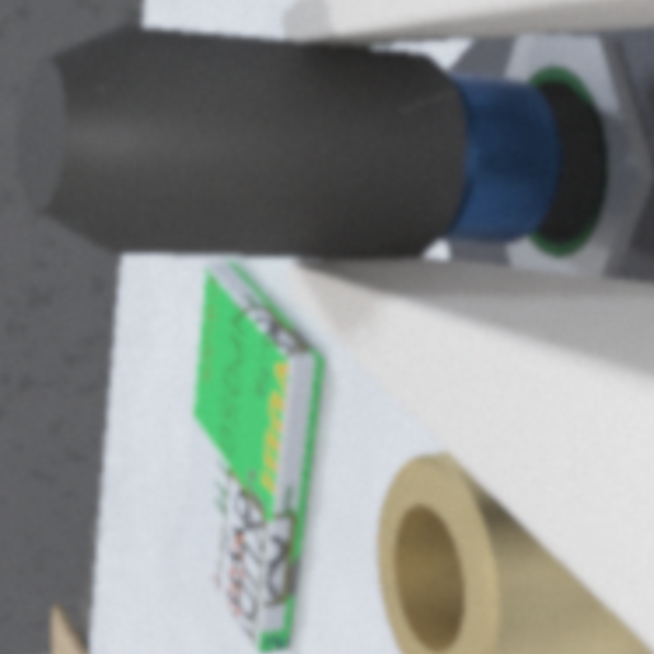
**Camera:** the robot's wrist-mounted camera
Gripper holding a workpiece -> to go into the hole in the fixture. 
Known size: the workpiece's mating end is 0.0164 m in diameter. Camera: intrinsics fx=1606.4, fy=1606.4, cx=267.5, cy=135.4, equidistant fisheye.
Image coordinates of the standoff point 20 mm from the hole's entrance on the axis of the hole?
[375, 169]
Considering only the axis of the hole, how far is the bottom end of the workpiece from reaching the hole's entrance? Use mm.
3.1 mm
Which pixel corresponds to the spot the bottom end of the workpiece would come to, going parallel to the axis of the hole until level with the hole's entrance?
[554, 161]
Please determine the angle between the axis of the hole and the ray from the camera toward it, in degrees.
58 deg
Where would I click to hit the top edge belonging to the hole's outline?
[551, 78]
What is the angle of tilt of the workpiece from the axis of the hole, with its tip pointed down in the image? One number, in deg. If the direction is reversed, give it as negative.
5
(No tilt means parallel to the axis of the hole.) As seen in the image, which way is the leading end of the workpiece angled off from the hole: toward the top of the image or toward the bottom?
bottom
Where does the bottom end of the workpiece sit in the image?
[528, 162]
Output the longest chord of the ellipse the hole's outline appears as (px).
168 px
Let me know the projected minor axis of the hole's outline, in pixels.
90 px
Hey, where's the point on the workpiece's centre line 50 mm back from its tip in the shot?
[44, 134]
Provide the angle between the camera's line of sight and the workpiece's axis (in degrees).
54 deg
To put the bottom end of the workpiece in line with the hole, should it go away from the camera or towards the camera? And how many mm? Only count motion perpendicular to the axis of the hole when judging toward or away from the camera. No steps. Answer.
0.0 mm
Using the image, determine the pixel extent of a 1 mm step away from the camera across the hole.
5.4
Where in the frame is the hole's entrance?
[554, 161]
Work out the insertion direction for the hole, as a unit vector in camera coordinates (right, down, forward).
[0.92, -0.03, 0.38]
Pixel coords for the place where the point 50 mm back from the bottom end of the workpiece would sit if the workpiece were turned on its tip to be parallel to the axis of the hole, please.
[32, 182]
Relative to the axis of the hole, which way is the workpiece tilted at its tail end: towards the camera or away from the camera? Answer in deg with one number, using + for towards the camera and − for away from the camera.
4
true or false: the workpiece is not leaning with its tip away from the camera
false
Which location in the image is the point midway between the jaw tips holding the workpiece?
[342, 151]
